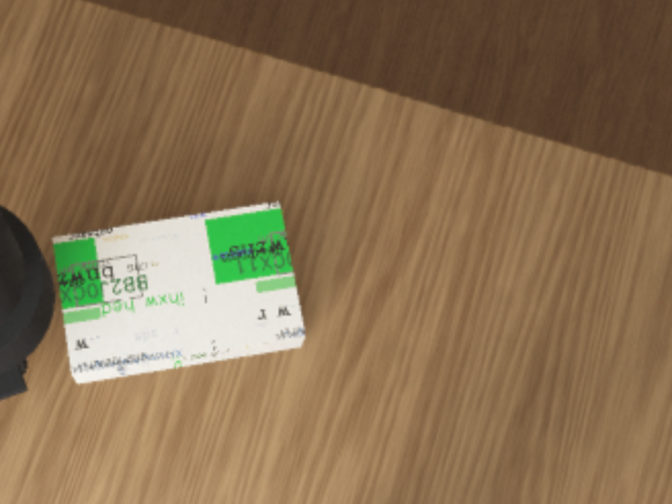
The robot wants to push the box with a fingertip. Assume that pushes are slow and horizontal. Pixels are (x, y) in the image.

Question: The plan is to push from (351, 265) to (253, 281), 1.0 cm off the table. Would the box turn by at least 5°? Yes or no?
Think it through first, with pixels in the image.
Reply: In the image, it goes mostly left.
The center of mass is at (178, 292).
The push's line passes through the center of mass.
Pushing left, through the center of mass, slides it with almost no turn.
Answer: No
